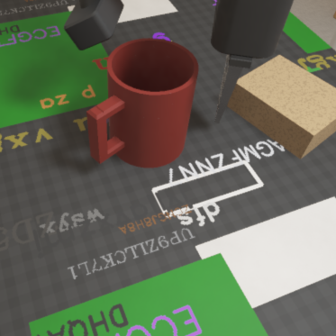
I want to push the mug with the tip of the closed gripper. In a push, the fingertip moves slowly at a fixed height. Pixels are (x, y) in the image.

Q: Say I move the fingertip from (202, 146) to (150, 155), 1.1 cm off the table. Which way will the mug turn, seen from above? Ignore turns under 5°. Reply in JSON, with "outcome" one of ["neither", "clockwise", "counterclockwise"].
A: {"outcome": "clockwise"}
